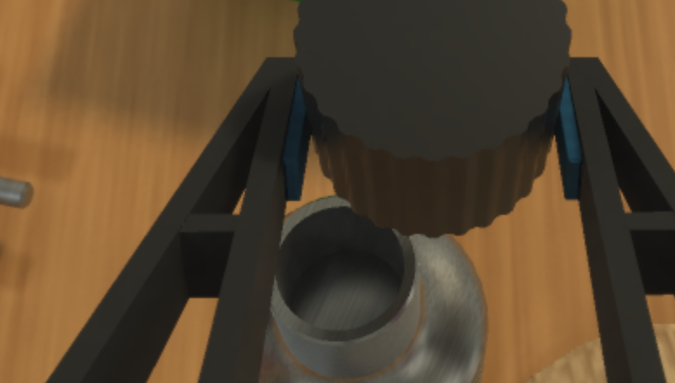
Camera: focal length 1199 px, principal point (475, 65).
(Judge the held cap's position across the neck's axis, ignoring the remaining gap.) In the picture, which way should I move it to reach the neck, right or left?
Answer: left
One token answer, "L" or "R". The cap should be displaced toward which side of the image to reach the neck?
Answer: L
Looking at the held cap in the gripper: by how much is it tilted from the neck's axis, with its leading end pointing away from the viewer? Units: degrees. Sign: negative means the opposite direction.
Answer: 0
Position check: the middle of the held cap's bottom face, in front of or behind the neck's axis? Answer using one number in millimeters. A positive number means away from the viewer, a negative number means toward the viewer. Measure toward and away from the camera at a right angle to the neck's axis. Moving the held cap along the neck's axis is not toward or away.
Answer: +3
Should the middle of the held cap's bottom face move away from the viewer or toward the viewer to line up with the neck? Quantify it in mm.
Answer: 3 mm toward
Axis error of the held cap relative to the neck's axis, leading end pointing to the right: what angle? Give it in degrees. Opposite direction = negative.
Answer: 0
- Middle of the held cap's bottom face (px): (433, 124)
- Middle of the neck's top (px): (340, 266)
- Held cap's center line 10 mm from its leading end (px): (433, 73)
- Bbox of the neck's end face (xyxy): [261, 193, 418, 344]
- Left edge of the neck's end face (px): (261, 276)
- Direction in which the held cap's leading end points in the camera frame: [-0.03, 0.46, 0.89]
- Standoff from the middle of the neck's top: 28 mm
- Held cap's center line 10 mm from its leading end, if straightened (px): (433, 73)
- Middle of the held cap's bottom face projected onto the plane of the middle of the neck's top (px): (433, 229)
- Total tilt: 0°
